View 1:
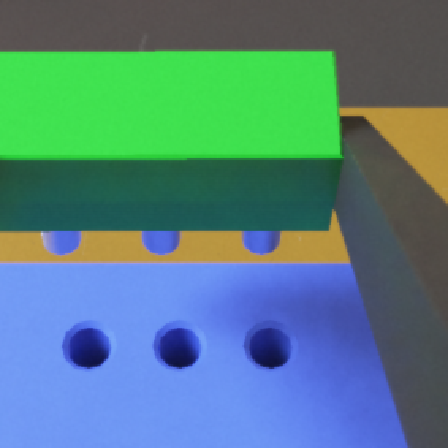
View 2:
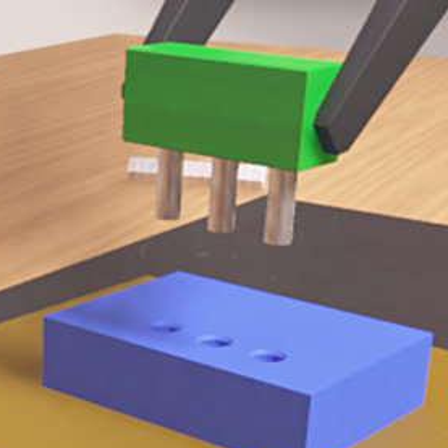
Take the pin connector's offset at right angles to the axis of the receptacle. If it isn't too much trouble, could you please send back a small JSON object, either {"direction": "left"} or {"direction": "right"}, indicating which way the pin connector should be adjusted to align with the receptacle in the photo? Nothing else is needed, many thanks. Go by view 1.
{"direction": "right"}
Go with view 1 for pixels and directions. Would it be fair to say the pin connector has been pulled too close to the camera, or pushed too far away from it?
pushed
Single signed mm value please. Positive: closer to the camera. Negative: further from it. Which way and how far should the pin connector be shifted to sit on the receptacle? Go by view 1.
4.3
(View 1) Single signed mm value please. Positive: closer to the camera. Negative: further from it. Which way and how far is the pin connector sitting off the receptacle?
-4.3
